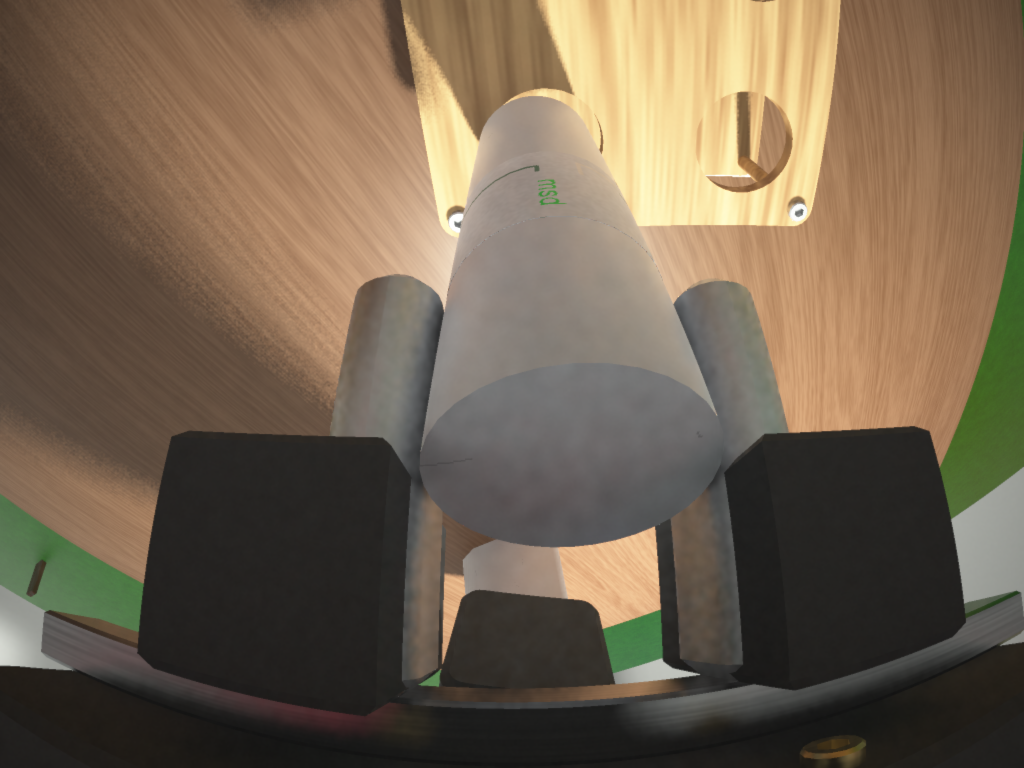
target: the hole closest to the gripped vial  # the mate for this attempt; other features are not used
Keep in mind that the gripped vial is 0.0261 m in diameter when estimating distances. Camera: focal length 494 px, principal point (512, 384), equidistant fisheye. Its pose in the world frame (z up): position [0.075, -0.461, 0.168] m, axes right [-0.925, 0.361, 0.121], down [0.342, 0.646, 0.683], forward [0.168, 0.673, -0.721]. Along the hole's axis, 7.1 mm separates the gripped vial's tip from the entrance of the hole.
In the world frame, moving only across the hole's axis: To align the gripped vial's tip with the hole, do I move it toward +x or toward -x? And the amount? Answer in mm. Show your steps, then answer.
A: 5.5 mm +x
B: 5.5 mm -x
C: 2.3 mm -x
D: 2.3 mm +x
Move to the right ≈ 2.6 mm, along [-0.98, 0.18, 0.12]
Move further from the camera ≈ 1.6 mm, along [0.18, 0.98, 0.01]
x: 2.6 × -0.98 + 1.6 × 0.18 = -2.3 mm
Answer: C

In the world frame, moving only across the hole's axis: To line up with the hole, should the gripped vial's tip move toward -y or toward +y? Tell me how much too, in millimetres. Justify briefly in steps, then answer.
Move to the right ≈ 2.6 mm, along [-0.98, 0.18, 0.12]
Move further from the camera ≈ 1.6 mm, along [0.18, 0.98, 0.01]
y: 2.6 × 0.18 + 1.6 × 0.98 = 2.0 mm
Answer: +y, 2.0 mm

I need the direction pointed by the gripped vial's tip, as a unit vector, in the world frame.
[-0.12, 0.03, -0.99]

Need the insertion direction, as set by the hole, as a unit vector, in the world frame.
[-0.12, 0.03, -0.99]

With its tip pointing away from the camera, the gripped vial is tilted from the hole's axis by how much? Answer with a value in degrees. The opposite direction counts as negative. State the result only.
0

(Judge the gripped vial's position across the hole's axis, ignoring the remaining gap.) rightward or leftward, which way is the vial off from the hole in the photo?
leftward

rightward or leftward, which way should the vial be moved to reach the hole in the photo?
rightward

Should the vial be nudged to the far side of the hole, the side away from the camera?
Yes

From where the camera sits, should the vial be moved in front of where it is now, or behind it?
behind
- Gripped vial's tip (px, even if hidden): (535, 147)
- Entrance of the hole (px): (545, 144)
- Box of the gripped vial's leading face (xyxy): [485, 100, 584, 192]
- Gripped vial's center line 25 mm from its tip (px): (540, 184)
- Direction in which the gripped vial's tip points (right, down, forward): [0.00, -0.70, 0.72]
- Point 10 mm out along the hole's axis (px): (547, 156)
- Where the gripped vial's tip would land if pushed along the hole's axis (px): (534, 139)
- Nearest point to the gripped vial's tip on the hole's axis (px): (547, 152)
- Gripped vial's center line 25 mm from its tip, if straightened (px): (540, 184)
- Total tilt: 0°
